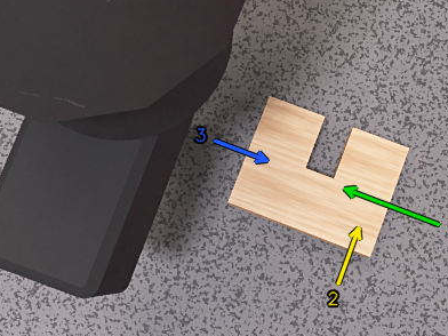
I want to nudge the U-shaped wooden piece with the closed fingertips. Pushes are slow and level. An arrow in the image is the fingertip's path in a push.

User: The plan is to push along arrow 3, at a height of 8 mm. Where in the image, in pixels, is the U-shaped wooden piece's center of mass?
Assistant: (316, 179)

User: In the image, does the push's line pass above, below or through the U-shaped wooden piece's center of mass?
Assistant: Through it

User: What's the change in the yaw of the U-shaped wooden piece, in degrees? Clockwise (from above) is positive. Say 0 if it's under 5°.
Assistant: 0
